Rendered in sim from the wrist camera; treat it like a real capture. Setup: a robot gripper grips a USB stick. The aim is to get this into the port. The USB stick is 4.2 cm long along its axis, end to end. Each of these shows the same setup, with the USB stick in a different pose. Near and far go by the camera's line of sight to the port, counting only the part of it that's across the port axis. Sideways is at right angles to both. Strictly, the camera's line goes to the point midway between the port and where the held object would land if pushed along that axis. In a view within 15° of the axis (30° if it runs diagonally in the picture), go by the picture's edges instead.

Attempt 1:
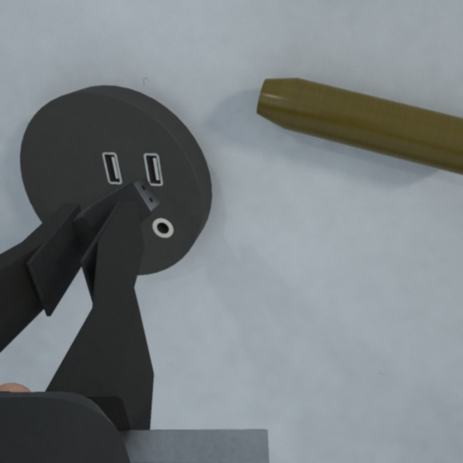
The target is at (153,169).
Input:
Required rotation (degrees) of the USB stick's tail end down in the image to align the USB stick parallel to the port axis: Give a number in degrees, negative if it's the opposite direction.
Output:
5
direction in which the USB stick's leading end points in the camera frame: [0.26, -0.40, 0.88]

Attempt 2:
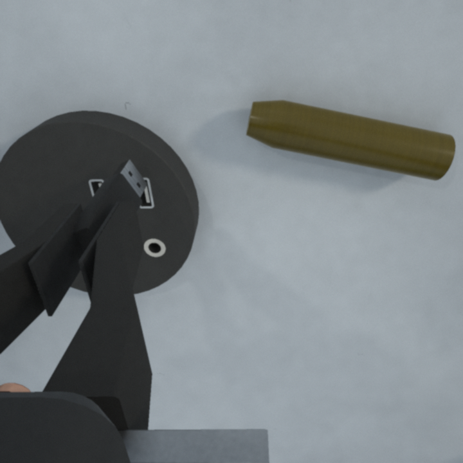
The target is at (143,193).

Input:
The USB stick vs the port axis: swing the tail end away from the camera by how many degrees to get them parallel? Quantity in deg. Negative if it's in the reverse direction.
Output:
-7
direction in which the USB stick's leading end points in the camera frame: [0.12, -0.61, 0.78]

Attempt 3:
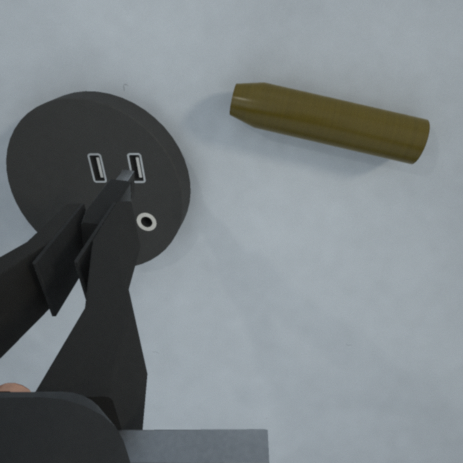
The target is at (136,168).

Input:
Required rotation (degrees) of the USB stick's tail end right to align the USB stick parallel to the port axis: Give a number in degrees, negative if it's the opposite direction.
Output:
-7
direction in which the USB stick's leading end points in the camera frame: [0.03, -0.50, 0.87]

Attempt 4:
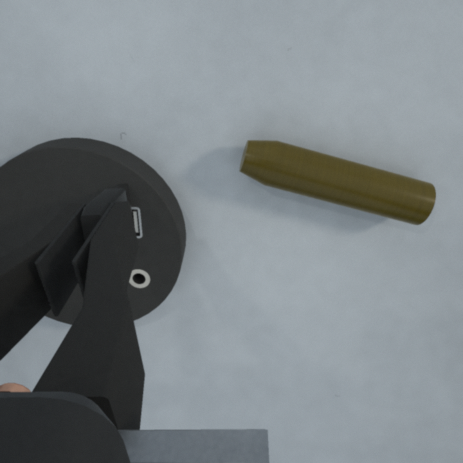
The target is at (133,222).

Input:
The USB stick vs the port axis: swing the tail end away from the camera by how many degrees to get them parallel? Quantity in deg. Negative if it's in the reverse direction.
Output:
8
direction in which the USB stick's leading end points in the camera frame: [-0.03, -0.32, 0.95]

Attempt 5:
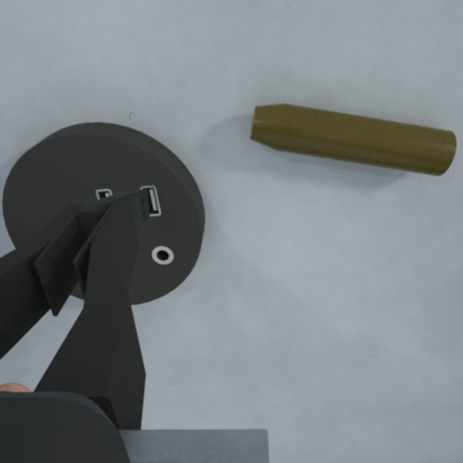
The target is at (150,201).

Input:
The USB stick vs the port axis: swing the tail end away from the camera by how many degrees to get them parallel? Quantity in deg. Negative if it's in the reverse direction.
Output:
9

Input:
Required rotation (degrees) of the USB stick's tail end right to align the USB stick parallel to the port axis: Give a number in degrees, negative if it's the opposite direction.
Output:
15
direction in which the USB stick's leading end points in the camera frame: [0.19, -0.25, 0.95]

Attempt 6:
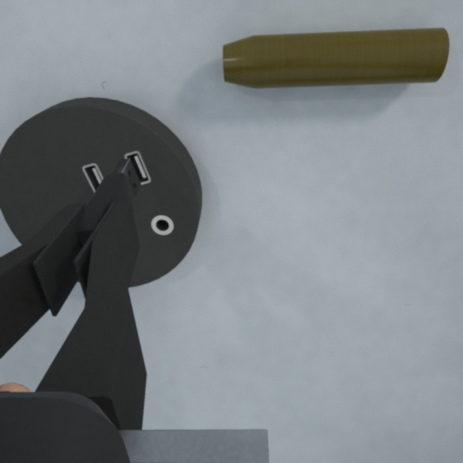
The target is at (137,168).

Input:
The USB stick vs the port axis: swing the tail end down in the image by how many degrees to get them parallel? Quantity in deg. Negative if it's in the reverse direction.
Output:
-10

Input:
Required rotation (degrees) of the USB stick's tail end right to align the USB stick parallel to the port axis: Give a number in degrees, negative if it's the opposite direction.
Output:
3
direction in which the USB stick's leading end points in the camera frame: [0.08, -0.63, 0.77]
